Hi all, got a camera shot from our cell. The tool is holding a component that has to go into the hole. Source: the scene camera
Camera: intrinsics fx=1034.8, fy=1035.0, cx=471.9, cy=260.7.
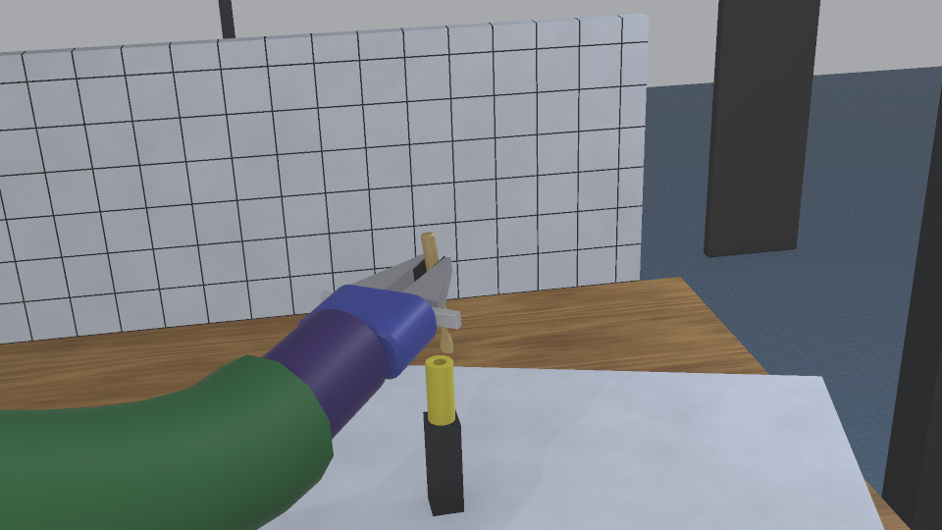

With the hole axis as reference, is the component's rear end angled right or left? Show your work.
Bottom at (447, 351)
50 mm back along its center line: (435, 281)
If it were straight, that would be at (444, 282)
The difference has a component of 9.1 px left
At about 1.56 px/mm, that's 9.1 / 1.56 = 5.8 mm
Its rear end leans asin(5.8 / 50) = 7° that way, so its bottom points right
Answer: Left
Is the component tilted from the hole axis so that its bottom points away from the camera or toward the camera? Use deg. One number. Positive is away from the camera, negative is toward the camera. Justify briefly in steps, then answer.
If it were straight, the component would be seen about 62° from end-on
It's seen about 66° from end-on
Its rear end leans 66 - 62 = 4° away from the camera, so its bottom points toward the camera
Answer: -4
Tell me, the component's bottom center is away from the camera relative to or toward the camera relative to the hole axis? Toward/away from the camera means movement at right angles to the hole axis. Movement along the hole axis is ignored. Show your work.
Bottom at (447, 351), hole at (439, 361)
Gap along the axis ≈ 11.4 mm
Pushed straight in, it lands at (448, 367)
Its miss has a component of 6.2 px toward the camera
Scale that way ≈ 0.71 px/mm
Offset = 6.2 / 0.71 = 8.7 mm
Answer: Toward
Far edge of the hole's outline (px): (438, 358)
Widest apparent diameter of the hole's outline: 13 px
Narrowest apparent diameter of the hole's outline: 6 px
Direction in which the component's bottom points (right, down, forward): [0.15, 0.93, 0.33]
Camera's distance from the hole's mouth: 69.7 cm
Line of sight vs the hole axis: 62°
